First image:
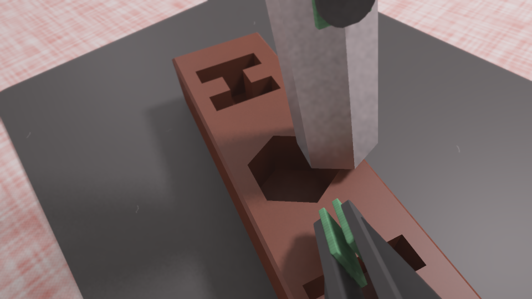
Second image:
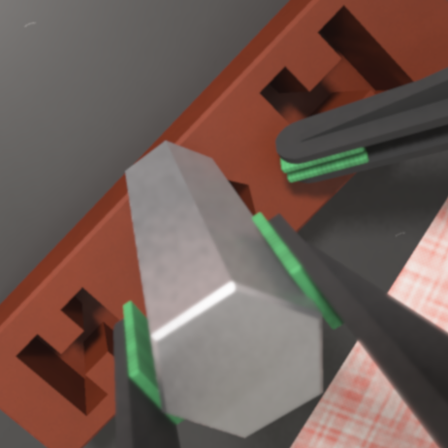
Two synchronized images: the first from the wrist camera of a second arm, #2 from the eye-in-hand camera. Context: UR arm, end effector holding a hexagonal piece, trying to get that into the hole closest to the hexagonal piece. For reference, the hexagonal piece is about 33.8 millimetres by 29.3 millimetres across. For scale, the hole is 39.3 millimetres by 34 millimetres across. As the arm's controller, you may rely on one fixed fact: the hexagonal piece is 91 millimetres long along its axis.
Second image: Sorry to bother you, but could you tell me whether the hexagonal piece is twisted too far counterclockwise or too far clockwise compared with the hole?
Clockwise
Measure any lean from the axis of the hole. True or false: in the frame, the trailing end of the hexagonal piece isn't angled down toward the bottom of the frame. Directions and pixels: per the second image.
False
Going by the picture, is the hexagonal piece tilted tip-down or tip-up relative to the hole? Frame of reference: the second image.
tip-up
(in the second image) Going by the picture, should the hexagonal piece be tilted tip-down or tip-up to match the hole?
tip-down
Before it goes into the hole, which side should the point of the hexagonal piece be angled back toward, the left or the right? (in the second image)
It should be angled back toward the left.
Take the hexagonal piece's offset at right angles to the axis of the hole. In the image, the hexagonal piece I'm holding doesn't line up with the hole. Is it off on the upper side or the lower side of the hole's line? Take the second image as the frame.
upper
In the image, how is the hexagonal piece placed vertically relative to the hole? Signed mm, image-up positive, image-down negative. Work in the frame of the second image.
+14 mm
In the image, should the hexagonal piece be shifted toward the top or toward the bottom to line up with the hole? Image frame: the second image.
Toward the bottom
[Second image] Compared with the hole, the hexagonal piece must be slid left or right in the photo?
Right
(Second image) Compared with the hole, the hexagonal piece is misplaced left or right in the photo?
Left
